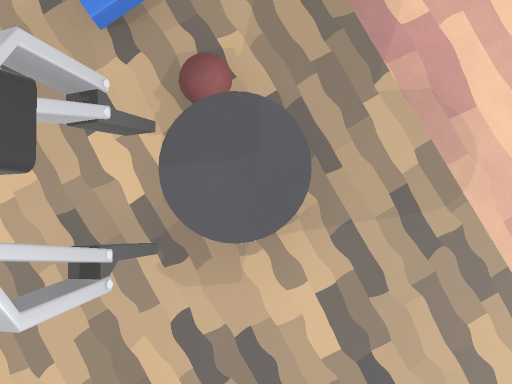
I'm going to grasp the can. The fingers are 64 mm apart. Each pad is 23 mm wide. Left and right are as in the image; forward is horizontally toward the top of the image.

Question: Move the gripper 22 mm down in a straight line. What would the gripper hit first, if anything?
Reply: The table
